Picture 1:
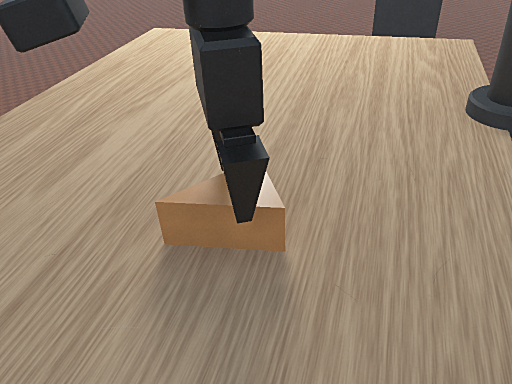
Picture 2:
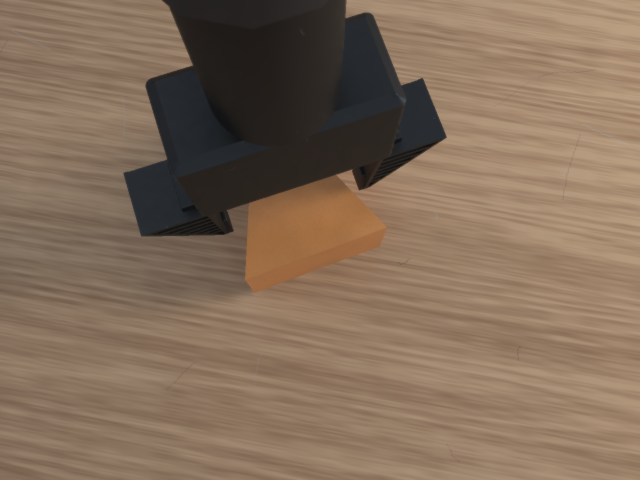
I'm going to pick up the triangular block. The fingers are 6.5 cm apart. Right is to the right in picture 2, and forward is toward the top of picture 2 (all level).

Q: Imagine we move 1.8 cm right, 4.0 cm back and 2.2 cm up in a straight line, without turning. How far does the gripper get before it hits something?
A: All the way
